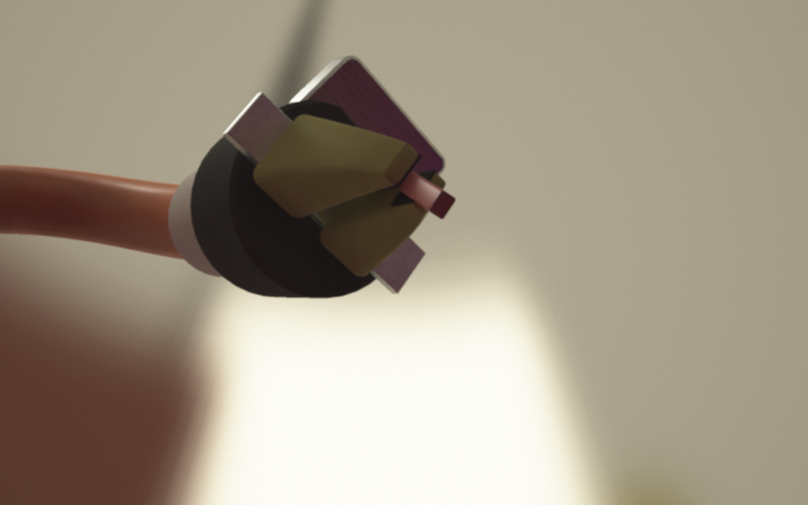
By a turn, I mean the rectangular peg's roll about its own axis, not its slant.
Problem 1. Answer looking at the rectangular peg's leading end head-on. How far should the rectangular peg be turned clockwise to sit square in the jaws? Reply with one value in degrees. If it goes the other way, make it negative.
12

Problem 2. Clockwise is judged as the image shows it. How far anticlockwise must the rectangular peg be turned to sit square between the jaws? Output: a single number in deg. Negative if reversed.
-12

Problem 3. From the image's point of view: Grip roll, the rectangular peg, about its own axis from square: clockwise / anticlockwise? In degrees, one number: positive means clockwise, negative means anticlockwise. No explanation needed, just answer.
-12

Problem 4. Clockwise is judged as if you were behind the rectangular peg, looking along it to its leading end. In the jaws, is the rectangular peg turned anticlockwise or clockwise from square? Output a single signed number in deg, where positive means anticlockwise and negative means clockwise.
-12
